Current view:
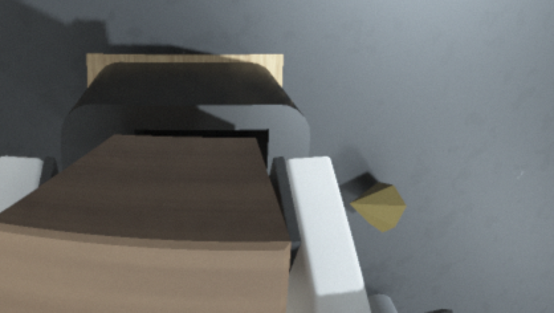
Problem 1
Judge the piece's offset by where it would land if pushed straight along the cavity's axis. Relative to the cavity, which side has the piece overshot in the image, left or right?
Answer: Left
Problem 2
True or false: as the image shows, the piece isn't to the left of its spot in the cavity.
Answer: False
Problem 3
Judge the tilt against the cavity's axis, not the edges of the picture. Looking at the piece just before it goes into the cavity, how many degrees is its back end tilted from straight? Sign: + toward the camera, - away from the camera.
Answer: +10°
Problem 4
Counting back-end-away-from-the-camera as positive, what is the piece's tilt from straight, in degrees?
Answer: -10 degrees
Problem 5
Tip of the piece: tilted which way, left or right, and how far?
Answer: 4° to the right
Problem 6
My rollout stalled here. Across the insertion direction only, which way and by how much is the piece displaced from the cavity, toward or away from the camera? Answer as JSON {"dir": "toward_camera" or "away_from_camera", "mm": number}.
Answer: {"dir": "toward_camera", "mm": 1.0}
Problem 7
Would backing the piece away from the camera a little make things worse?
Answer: No
